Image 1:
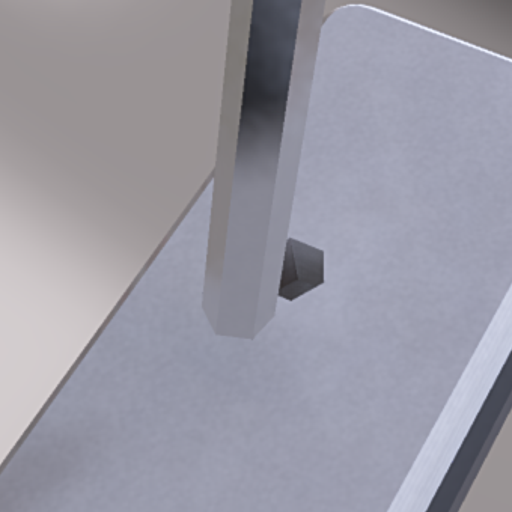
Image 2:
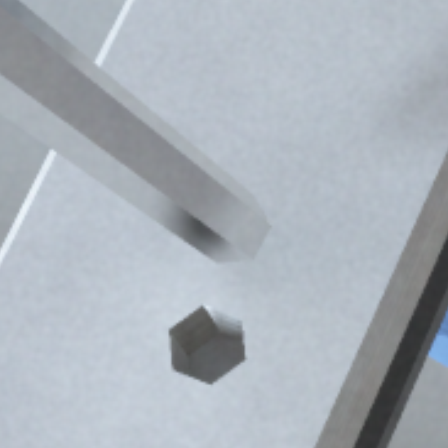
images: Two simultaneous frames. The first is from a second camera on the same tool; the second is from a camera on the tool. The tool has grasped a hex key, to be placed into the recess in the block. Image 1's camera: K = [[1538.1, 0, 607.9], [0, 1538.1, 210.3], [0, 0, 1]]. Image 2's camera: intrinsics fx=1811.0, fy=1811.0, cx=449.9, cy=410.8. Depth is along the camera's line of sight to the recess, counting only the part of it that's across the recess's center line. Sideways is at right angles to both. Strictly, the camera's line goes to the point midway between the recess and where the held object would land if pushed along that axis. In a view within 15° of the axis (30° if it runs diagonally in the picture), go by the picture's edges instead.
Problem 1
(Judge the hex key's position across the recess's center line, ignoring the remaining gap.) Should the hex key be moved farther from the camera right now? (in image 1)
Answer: Yes

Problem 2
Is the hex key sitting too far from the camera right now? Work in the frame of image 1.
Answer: No

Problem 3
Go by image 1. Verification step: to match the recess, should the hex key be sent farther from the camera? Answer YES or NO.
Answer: YES

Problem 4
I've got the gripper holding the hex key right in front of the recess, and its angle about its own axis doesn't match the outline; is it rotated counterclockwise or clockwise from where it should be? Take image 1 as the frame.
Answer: It's rotated 23° counterclockwise from where it should be.

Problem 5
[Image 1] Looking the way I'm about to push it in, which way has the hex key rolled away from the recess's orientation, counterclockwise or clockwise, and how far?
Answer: Counterclockwise, 23°.

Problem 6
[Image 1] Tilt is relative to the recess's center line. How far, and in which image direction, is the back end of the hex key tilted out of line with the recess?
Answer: 12° to the right

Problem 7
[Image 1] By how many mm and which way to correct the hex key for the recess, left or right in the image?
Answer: 6.1 mm right
